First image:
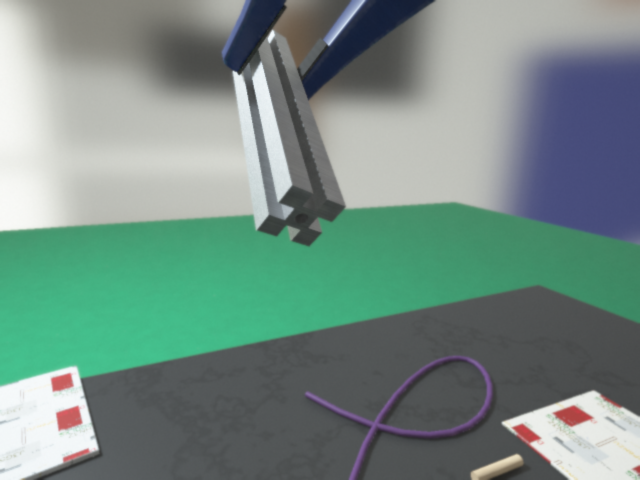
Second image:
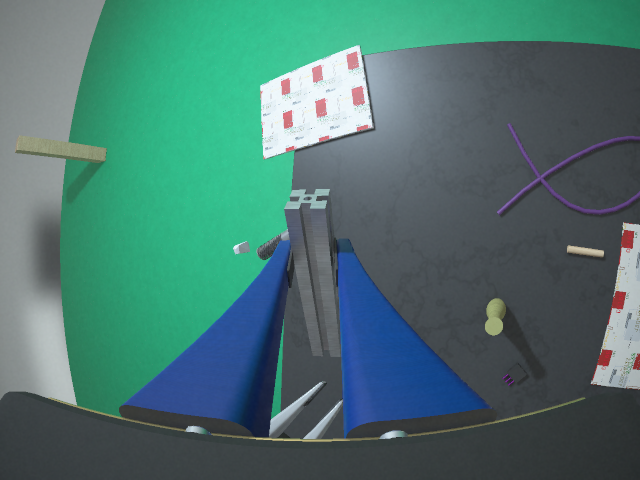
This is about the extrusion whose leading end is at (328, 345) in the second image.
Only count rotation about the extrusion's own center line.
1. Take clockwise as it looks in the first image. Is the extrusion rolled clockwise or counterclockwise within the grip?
Counterclockwise
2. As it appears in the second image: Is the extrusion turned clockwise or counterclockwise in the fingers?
Clockwise
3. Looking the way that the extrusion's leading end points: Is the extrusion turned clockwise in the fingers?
Yes
